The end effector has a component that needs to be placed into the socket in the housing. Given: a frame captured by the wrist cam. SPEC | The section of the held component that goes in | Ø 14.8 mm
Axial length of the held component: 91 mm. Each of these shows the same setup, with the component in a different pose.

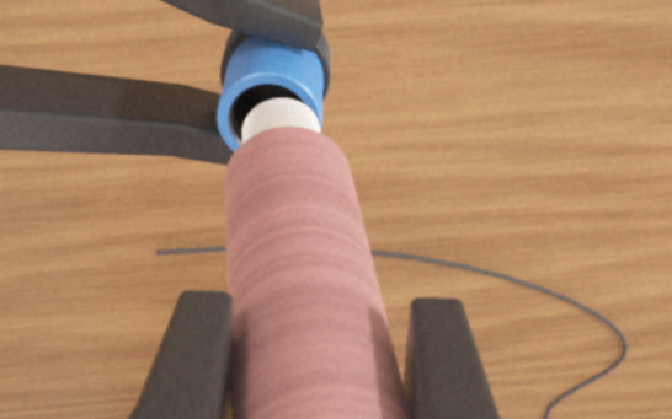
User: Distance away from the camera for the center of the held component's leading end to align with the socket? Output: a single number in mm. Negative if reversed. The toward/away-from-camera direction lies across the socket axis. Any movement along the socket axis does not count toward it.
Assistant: 2.0
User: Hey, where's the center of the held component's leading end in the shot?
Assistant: (280, 131)
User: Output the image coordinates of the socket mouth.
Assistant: (269, 121)
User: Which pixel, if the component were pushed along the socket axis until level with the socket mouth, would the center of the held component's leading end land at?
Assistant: (282, 113)

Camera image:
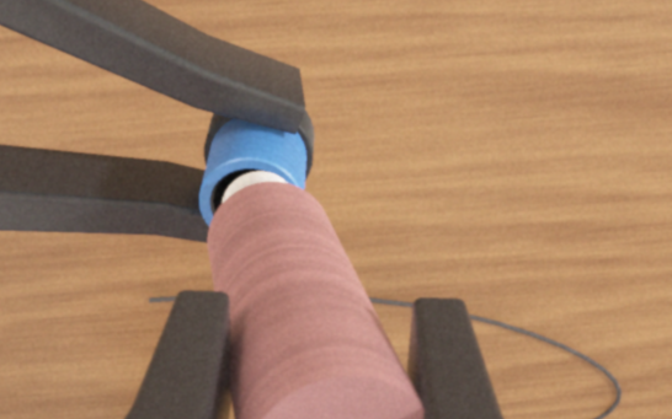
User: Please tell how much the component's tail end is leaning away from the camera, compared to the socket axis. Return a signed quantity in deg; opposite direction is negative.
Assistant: -14
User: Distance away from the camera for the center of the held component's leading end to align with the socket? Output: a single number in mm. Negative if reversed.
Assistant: 1.1
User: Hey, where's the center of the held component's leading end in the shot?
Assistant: (258, 206)
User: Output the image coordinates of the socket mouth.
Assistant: (251, 204)
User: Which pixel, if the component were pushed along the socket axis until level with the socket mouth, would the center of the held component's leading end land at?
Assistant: (259, 200)

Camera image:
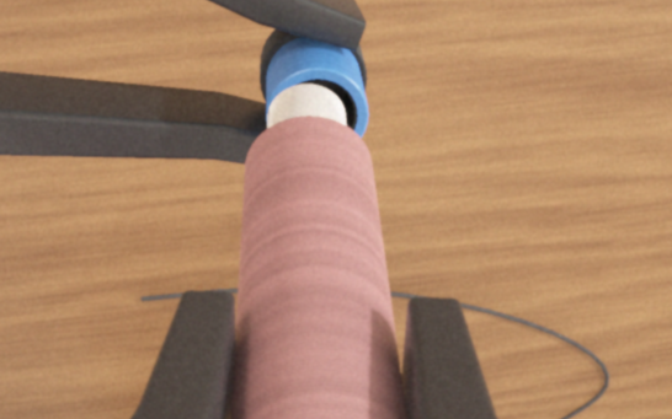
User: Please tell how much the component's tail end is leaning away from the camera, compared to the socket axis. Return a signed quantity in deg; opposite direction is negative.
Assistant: 6
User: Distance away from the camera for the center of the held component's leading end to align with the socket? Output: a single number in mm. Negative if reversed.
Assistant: 5.4
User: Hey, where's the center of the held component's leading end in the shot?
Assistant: (306, 116)
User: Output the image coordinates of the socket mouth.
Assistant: (317, 116)
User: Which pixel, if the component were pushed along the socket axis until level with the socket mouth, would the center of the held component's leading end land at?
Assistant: (304, 93)

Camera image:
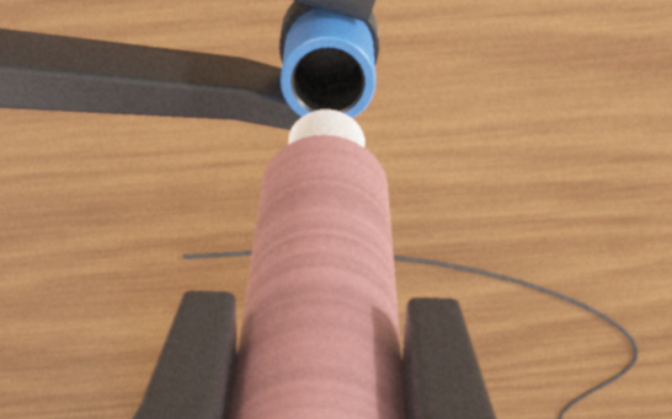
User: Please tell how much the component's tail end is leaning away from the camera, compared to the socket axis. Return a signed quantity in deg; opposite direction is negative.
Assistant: 0
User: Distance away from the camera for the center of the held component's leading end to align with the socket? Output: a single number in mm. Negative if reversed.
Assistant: 0.0
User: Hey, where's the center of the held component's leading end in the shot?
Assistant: (326, 143)
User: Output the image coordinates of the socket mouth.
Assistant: (328, 82)
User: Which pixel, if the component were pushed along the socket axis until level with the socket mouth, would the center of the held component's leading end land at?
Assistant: (328, 82)

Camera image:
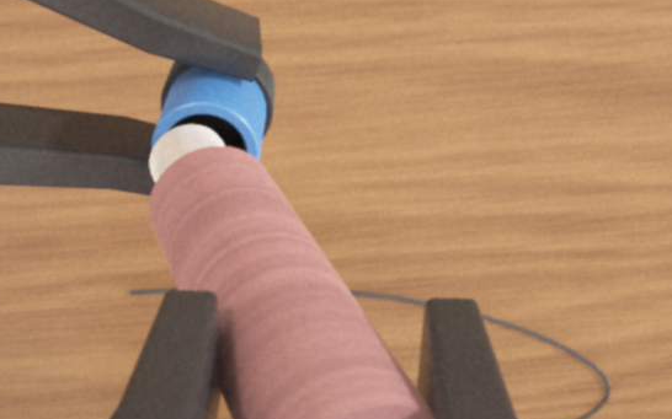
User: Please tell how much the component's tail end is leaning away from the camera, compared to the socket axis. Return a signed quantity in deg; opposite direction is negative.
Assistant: -8
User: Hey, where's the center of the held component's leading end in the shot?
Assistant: (187, 159)
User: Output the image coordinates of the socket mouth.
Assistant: (205, 152)
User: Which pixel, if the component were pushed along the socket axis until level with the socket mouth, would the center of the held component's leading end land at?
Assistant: (189, 151)

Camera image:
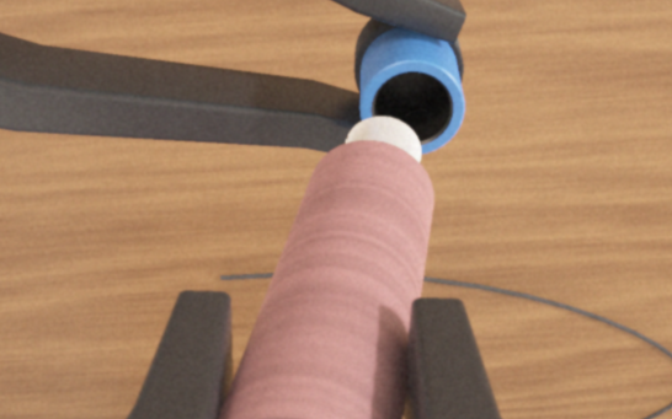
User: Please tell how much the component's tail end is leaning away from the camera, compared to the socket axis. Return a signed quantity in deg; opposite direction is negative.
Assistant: -1
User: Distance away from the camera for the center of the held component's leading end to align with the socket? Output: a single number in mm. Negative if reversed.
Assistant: -3.7
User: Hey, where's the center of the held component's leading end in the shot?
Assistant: (383, 149)
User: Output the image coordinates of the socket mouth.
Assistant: (412, 109)
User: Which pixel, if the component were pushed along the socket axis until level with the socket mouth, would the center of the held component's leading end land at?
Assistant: (382, 128)

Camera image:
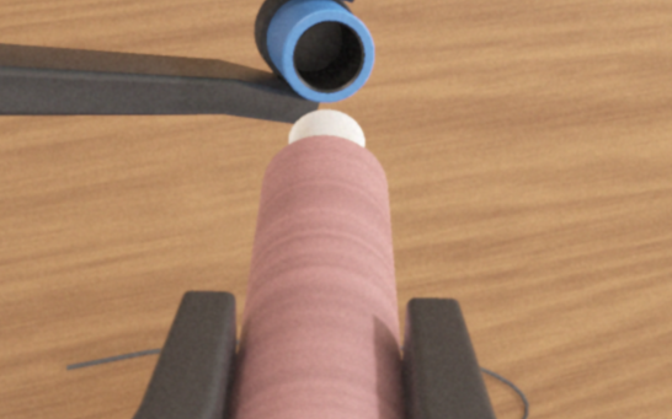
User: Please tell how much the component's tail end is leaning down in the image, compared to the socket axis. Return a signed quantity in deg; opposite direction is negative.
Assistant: 9
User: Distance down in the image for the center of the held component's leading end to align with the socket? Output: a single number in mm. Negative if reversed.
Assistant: -9.6
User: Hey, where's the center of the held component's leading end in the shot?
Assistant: (326, 142)
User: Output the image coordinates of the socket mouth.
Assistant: (329, 57)
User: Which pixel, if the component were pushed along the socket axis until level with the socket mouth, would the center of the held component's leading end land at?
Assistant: (295, 101)

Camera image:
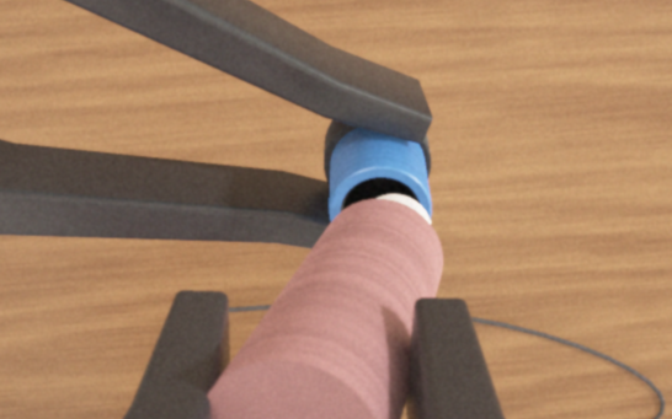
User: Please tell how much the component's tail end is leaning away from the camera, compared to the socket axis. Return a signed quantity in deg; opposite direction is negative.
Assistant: -16
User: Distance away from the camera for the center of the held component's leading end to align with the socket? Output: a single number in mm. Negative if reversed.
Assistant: -0.9
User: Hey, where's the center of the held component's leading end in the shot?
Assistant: (395, 229)
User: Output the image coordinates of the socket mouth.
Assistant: (380, 212)
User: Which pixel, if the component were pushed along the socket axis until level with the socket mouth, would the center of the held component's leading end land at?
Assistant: (393, 215)
